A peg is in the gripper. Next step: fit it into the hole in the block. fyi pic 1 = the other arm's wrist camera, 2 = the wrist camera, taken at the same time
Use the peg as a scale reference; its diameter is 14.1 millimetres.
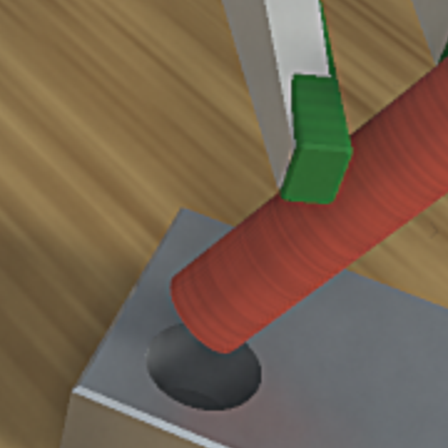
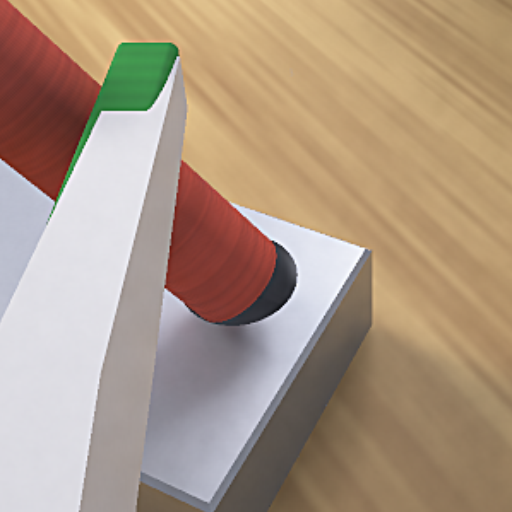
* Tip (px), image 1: (204, 312)
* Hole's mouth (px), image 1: (203, 365)
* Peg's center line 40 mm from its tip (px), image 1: (419, 147)
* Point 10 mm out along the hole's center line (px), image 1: (217, 319)
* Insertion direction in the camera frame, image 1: [-0.11, 0.67, 0.73]
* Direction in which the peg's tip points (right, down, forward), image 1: [-0.64, 0.53, 0.55]
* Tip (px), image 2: (236, 277)
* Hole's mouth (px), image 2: (238, 278)
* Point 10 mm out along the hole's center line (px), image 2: (232, 231)
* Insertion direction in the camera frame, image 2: [0.00, 0.77, 0.64]
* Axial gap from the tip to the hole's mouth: 6 mm
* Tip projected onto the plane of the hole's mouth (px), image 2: (239, 305)
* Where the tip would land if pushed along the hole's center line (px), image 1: (196, 340)
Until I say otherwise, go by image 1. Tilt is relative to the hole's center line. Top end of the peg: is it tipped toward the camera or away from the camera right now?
away
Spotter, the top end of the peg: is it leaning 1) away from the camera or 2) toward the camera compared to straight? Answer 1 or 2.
1
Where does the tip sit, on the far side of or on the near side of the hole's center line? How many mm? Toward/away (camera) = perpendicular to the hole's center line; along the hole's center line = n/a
Far side, 5 mm
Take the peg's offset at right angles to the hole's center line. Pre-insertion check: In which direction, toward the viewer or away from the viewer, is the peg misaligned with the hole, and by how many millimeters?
Away from the viewer, 5 mm
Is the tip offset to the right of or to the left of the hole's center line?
Left
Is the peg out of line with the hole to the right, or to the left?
left
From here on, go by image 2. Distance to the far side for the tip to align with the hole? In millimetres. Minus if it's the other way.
5
